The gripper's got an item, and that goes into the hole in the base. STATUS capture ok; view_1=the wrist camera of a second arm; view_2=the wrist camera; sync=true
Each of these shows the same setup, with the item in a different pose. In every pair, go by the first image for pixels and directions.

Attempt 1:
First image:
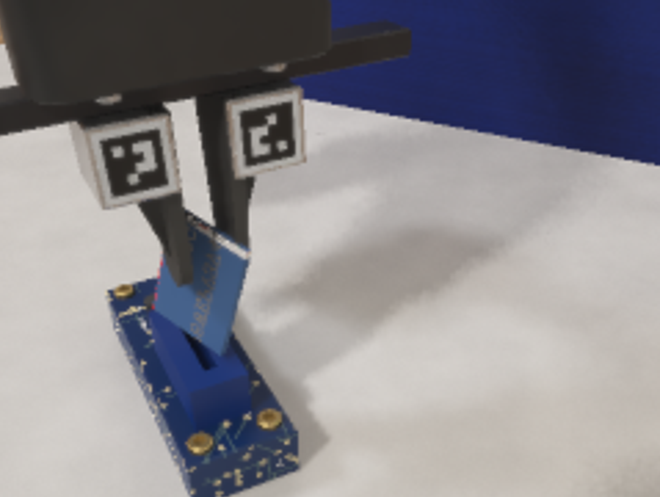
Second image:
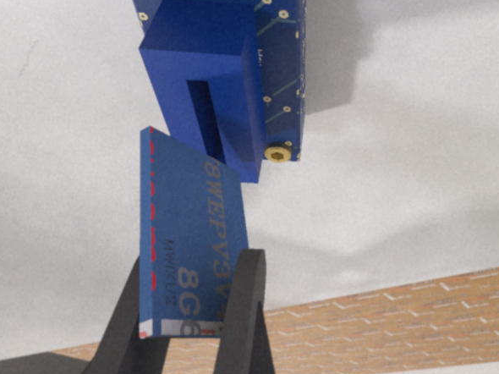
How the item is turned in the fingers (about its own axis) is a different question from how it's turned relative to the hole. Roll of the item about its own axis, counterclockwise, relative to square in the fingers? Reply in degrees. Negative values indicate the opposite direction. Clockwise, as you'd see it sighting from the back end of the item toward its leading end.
29.0
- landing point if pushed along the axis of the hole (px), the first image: (190, 345)
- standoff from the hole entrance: 5 mm

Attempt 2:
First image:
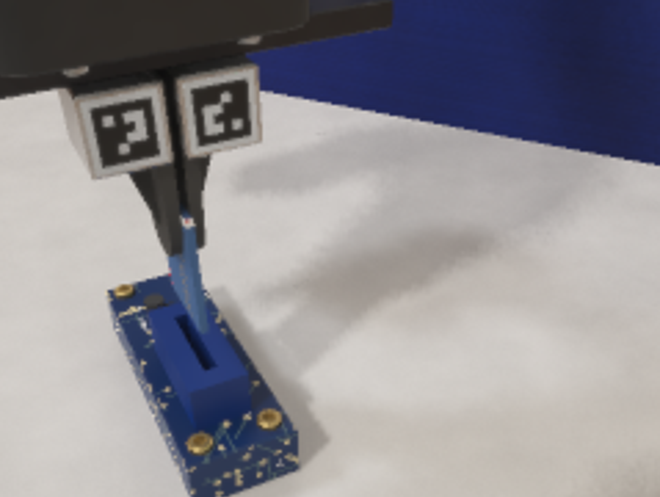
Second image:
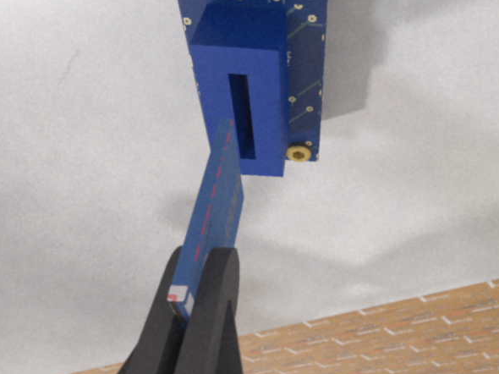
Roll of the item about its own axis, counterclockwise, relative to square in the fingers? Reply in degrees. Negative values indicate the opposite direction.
0.0
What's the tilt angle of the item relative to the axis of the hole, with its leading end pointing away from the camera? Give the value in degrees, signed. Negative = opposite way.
0.0
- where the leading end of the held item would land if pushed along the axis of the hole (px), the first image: (194, 341)
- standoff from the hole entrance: 11 mm

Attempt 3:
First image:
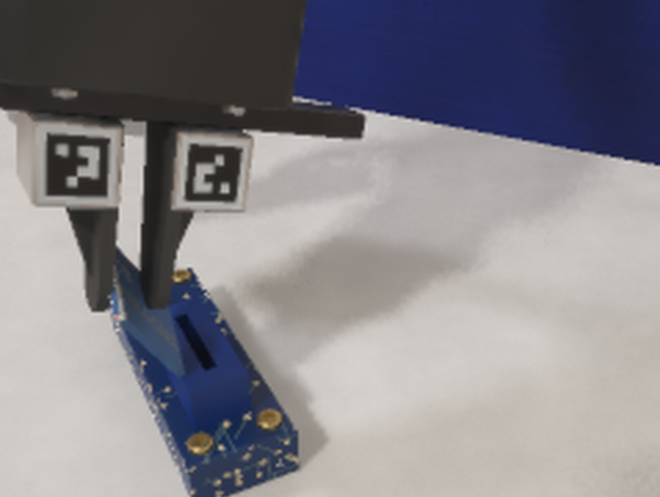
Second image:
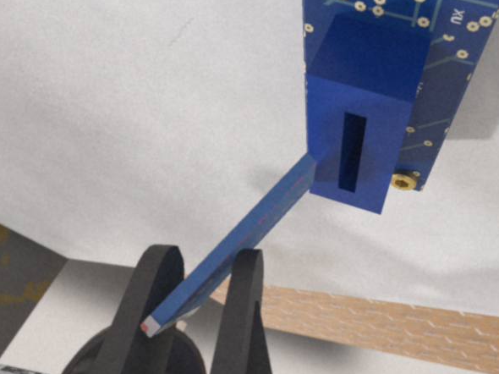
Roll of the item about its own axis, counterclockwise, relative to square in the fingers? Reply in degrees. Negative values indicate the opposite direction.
-2.4
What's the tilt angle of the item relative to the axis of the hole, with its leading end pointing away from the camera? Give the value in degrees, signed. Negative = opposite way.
18.7
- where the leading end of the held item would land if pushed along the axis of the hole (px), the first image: (175, 350)
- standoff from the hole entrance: 4 mm

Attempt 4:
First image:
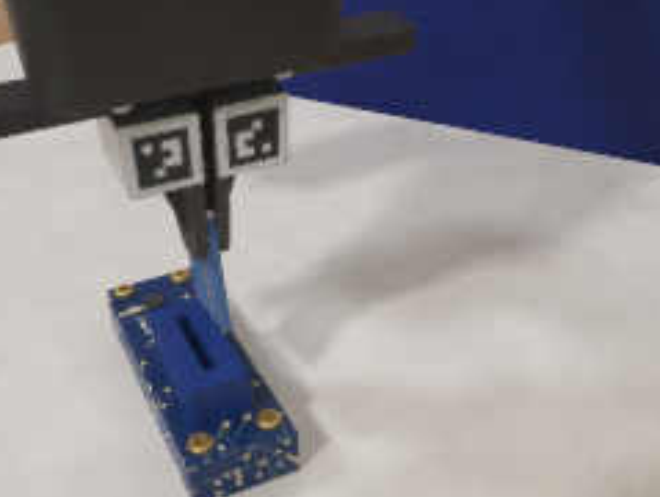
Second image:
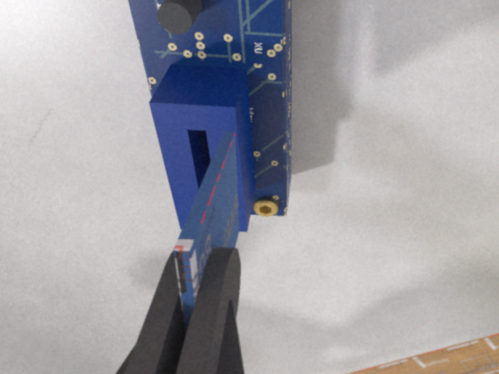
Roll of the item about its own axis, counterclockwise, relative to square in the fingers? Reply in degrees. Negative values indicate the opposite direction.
0.3
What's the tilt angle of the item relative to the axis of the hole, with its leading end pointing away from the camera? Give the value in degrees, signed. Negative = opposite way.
-11.7
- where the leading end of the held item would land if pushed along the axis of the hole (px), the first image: (215, 327)
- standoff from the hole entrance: 5 mm

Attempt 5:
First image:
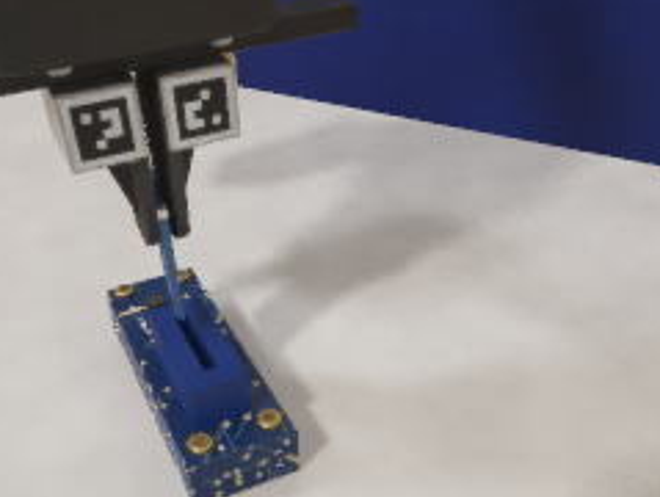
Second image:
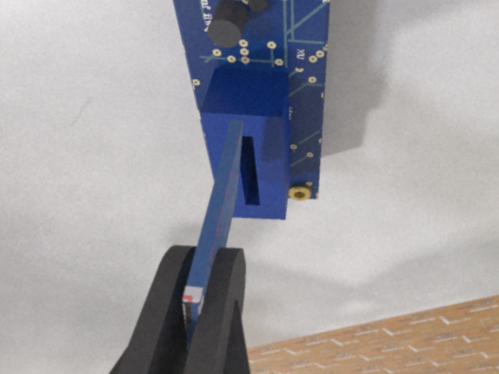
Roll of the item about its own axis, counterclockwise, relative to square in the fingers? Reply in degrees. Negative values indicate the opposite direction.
-8.3
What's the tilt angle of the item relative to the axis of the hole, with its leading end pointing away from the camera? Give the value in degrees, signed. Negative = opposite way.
0.0
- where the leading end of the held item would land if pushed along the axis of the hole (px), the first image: (177, 315)
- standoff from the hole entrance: 7 mm
